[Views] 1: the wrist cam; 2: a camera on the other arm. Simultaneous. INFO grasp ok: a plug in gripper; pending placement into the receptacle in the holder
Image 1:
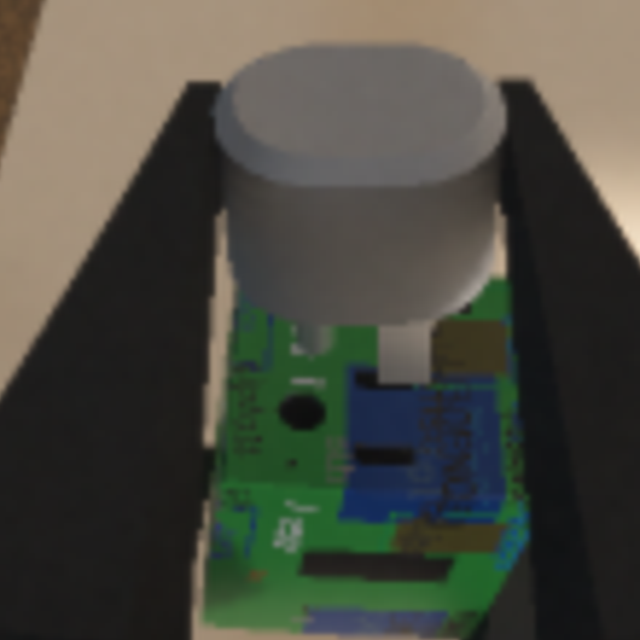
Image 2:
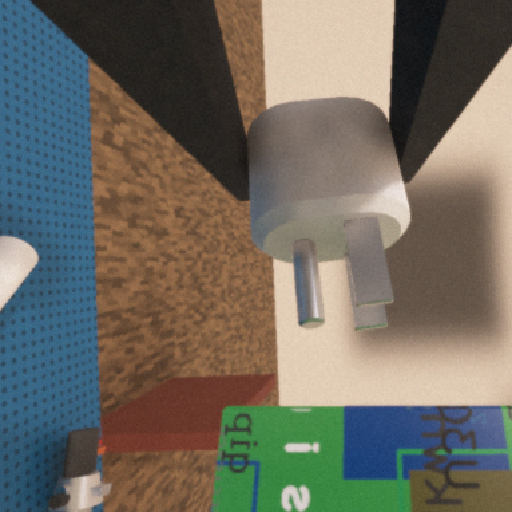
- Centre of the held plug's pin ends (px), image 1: (361, 343)
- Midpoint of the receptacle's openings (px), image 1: (345, 414)
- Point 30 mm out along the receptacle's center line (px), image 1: (377, 292)
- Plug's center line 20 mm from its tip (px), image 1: (360, 247)
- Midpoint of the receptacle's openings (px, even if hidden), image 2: (344, 415)
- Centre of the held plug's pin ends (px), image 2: (344, 320)
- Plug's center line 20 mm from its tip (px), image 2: (331, 225)
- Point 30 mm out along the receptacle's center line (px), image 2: (345, 246)
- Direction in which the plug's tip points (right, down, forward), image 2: [0.14, 0.87, -0.47]
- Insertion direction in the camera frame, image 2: [0.00, 0.90, -0.44]
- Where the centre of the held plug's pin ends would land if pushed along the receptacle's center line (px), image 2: (344, 416)
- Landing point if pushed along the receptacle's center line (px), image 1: (345, 404)
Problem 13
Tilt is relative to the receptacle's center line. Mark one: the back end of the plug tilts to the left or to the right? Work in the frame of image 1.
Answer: left
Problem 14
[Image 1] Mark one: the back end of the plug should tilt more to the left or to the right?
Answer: right
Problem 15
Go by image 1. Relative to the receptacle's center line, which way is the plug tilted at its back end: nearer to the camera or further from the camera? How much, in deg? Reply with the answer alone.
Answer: 0°
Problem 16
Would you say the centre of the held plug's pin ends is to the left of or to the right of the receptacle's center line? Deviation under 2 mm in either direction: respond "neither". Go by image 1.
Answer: neither
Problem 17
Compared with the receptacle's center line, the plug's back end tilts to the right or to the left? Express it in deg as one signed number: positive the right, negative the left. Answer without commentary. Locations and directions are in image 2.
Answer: -8
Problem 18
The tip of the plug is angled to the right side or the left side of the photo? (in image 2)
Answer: It is angled to the right side.
